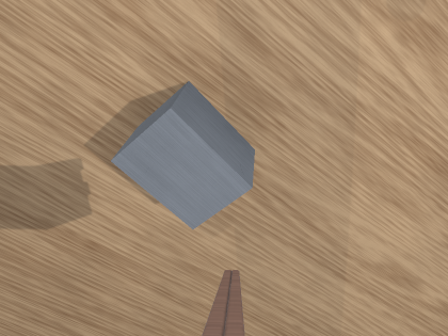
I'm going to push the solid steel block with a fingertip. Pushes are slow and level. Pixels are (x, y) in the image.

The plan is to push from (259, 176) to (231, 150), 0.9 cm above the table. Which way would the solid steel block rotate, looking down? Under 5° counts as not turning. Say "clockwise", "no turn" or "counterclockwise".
counterclockwise
